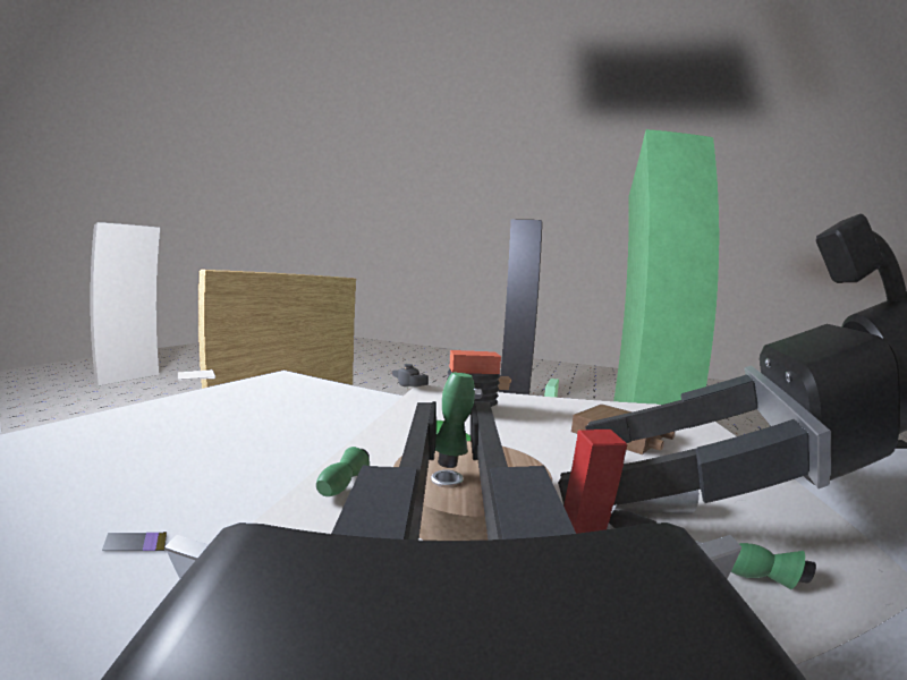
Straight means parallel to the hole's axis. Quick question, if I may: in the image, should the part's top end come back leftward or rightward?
It should come back 5° leftward.
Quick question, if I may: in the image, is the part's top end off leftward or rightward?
It is off 5° rightward.
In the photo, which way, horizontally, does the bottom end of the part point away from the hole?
Left
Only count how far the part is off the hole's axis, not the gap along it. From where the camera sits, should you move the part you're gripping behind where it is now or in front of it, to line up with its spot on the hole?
In front
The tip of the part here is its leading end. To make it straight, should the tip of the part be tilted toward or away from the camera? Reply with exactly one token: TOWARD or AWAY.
AWAY
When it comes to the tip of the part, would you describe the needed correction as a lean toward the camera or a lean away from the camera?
Away
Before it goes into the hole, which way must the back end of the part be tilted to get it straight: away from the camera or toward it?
The back end must be tilted 3° toward the camera.
